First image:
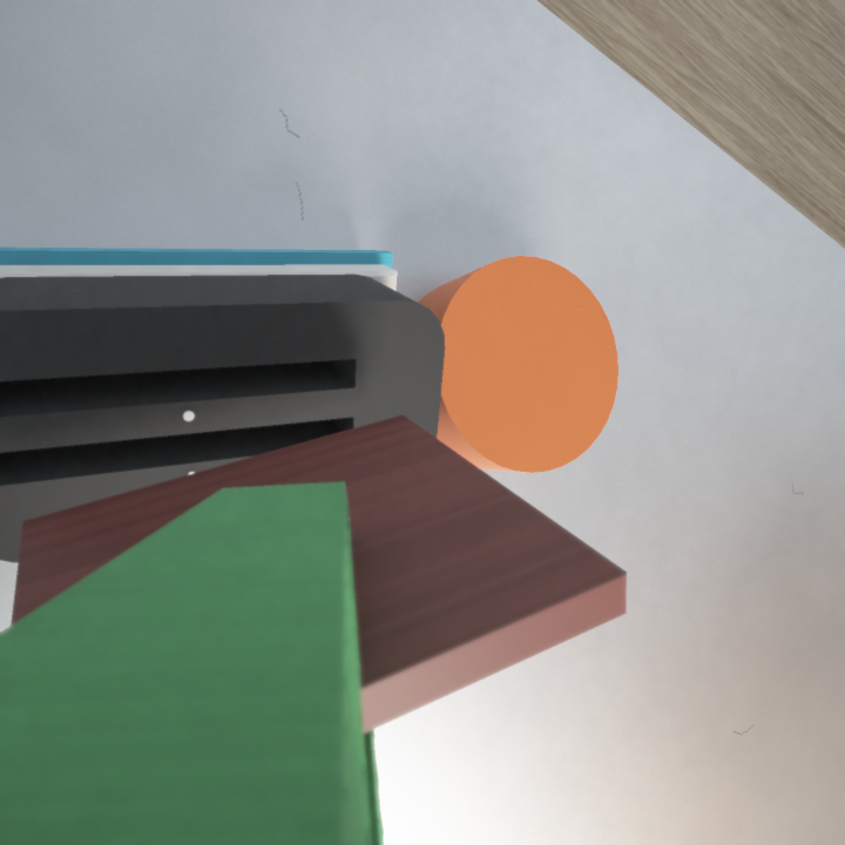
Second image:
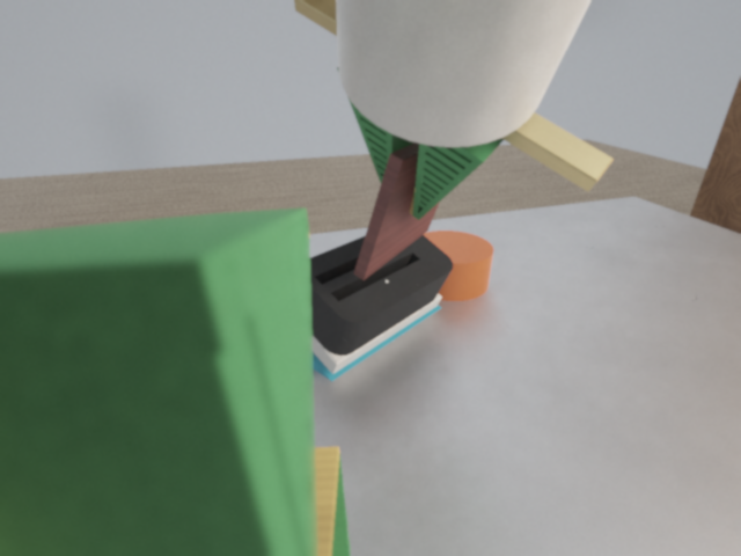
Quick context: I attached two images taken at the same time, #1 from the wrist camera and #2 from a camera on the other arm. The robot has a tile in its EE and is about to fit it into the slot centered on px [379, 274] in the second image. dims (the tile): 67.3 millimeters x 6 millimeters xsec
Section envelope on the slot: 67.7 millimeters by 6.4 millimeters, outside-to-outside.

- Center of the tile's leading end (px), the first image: [235, 476]
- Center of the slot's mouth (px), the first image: [190, 448]
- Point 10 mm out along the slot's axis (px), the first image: [198, 470]
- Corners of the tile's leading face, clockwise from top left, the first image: [23, 520], [402, 414], [405, 442], [35, 552]
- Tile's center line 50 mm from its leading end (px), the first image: [323, 631]
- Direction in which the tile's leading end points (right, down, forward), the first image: [-0.44, -0.30, 0.85]
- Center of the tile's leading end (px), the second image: [394, 250]
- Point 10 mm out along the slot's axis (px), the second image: [384, 261]
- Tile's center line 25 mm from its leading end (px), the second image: [408, 211]
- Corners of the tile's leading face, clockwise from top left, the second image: [353, 274], [419, 226], [427, 231], [363, 280]
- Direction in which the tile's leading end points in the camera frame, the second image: [-0.25, 0.73, 0.63]
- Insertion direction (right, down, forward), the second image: [-0.29, 0.69, 0.66]
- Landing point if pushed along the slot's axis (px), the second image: [385, 270]
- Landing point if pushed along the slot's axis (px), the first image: [219, 442]
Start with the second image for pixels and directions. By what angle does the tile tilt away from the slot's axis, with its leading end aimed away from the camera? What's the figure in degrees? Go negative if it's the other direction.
-2
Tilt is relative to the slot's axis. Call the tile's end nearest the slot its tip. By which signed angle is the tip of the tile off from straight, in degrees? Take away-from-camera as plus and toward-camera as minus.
-2°
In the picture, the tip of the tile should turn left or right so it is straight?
left
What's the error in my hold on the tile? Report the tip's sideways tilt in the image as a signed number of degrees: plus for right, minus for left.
3°
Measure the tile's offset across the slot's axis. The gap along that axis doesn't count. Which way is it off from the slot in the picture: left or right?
Right
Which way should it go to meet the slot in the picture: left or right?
Left
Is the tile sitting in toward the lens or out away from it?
out
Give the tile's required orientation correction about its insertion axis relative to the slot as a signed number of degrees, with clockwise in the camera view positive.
10°
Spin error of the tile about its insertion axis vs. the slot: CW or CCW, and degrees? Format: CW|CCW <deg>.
CCW 10
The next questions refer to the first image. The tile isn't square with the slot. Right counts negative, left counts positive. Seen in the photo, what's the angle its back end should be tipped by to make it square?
2°
